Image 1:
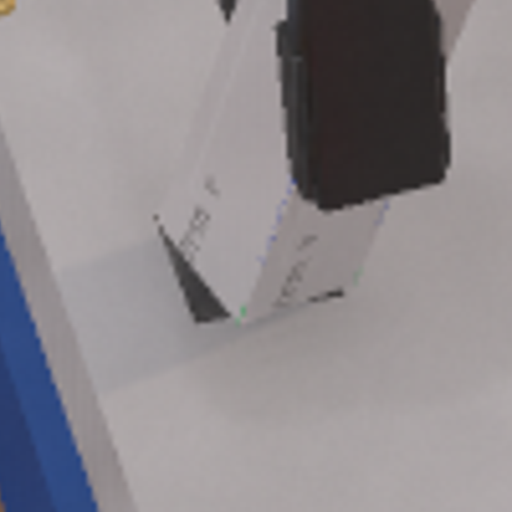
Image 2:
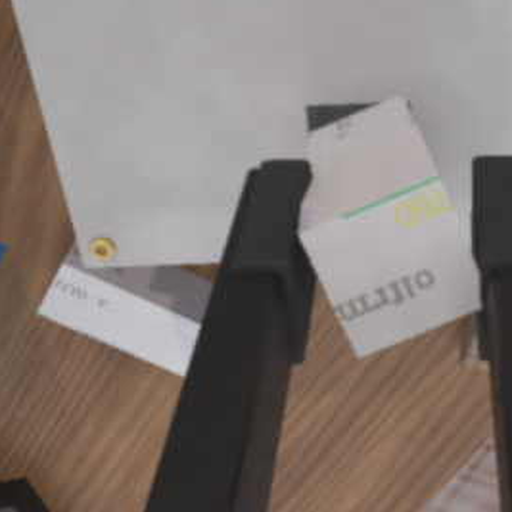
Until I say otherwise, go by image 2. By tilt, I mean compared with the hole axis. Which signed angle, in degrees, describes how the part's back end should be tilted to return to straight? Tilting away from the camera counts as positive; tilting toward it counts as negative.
+13°

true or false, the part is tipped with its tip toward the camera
false

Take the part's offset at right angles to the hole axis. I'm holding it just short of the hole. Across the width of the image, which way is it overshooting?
To the right.

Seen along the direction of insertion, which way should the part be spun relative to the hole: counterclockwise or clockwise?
It should be spun clockwise.

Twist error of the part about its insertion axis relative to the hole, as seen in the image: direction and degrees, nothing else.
counterclockwise 20°

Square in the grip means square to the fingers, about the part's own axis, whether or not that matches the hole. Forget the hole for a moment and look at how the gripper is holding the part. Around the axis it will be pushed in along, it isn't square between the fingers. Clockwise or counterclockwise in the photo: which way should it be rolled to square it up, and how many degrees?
clockwise, 21 degrees

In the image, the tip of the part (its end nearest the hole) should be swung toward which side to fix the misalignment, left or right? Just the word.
right
